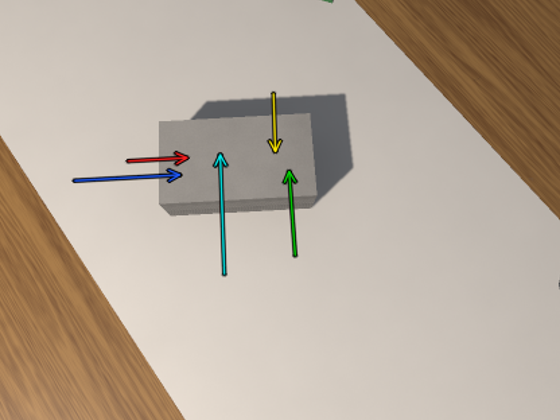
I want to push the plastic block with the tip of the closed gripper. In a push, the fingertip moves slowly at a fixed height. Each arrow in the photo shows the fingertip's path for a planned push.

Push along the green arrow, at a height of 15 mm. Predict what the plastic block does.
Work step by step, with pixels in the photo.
The push goes from (295, 255) to (289, 171).
In the photo, it goes mostly up.
The center of mass is at (237, 166).
The push's line passes right of the center of mass.
Pushing up, right of the center of mass, turns it counterclockwise.
Answer: It slides, and turns counterclockwise by about 35° (seen from above).
